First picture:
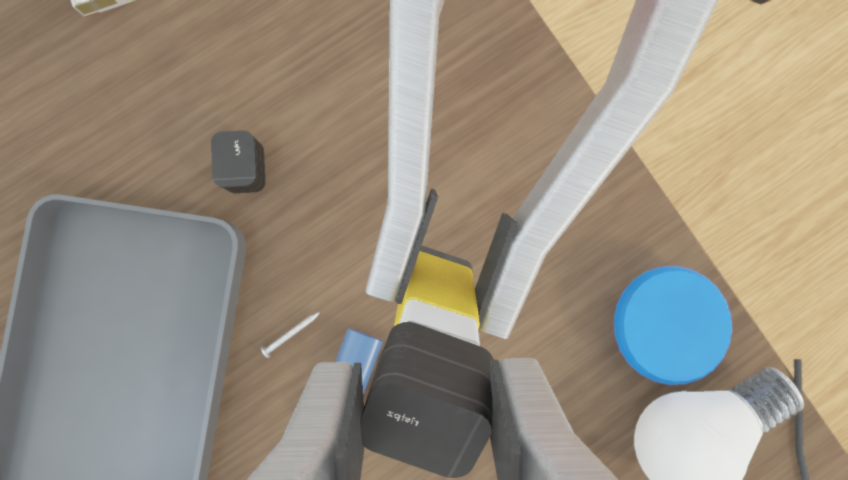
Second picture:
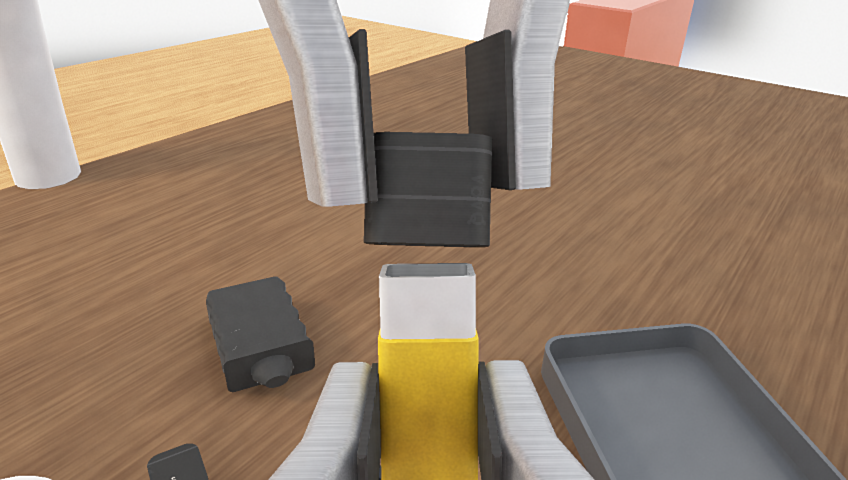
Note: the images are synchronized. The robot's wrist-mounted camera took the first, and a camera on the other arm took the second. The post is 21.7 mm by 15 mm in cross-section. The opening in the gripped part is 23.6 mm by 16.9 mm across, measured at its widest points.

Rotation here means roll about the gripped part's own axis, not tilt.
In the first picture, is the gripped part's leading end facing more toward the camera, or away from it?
away
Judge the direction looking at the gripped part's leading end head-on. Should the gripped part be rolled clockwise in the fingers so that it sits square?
yes
